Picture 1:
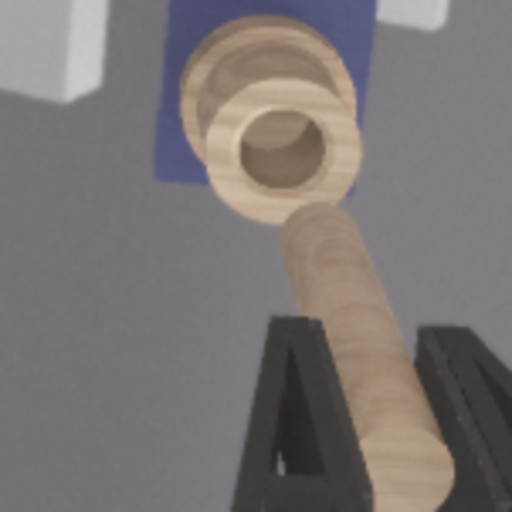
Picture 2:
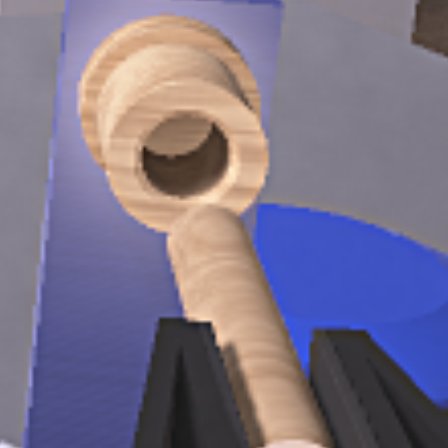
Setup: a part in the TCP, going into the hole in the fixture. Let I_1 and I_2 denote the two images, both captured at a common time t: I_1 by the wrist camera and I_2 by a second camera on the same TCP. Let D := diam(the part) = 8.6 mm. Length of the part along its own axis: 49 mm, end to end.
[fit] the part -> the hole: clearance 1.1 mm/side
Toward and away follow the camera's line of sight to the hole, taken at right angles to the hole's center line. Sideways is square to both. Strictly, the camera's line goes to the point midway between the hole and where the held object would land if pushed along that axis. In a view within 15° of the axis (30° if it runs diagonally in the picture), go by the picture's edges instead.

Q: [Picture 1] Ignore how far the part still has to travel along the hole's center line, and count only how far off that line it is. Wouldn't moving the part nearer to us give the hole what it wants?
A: Yes

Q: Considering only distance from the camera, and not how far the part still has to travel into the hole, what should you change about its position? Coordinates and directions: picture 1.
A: Move it closer to the camera
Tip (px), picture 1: (318, 238)
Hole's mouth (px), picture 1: (282, 152)
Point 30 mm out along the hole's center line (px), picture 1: (313, 245)
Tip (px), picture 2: (208, 242)
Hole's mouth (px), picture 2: (186, 159)
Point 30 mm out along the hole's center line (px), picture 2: (221, 259)
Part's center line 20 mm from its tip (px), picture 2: (236, 326)
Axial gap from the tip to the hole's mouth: 26.9 mm
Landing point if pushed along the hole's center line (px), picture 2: (178, 155)
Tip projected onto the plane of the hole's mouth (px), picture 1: (290, 156)
